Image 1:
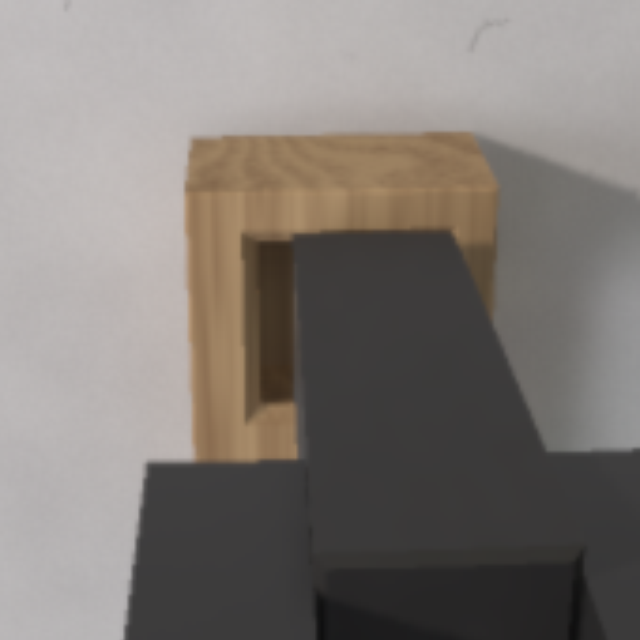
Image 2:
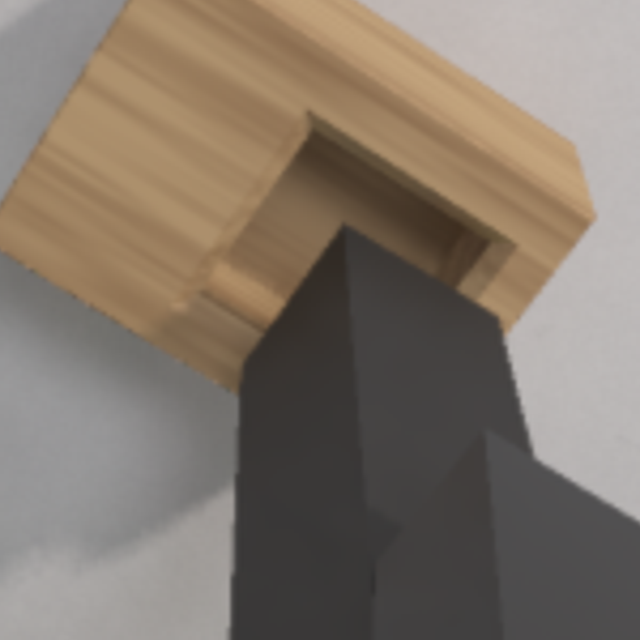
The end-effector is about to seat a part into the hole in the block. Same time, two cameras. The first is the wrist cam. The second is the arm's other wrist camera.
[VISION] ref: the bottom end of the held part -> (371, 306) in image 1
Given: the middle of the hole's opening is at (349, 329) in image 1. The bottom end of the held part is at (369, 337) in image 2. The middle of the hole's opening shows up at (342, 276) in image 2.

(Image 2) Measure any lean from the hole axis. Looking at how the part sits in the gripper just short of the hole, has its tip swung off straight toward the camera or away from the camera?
Its tip has swung 2° toward the camera.
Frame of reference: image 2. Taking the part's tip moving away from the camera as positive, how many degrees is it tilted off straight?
-2°
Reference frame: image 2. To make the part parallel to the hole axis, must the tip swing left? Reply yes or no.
No
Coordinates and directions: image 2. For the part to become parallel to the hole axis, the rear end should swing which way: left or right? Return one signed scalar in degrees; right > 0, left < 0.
-4
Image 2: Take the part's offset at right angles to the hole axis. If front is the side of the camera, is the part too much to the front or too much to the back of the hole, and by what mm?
Too much to the back, 5 mm.
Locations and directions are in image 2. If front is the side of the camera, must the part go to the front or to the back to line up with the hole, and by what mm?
To the front, 5 mm.
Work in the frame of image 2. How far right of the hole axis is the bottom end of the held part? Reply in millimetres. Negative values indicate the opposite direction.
3
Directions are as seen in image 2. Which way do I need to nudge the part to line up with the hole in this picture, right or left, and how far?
Left, 3 mm
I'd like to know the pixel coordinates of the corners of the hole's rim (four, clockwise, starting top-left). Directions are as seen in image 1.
(258, 247), (440, 243), (435, 406), (260, 411)
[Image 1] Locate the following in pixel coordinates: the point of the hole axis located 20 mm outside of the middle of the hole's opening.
(359, 399)
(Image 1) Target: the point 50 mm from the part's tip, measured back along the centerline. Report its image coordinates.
(408, 483)
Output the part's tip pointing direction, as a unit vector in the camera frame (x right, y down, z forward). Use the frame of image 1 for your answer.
[0.02, -0.22, 0.97]
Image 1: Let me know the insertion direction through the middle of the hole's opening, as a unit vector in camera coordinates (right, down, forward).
[0.01, -0.29, 0.96]
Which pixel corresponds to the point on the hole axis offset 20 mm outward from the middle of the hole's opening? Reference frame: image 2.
(336, 358)
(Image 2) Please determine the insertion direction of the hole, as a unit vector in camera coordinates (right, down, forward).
[0.00, -0.36, 0.93]
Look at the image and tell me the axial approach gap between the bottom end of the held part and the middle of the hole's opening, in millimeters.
5 mm
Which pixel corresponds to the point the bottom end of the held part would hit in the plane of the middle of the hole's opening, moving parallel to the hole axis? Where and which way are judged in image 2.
(369, 318)
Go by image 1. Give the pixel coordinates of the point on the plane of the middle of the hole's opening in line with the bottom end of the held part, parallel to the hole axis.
(369, 291)
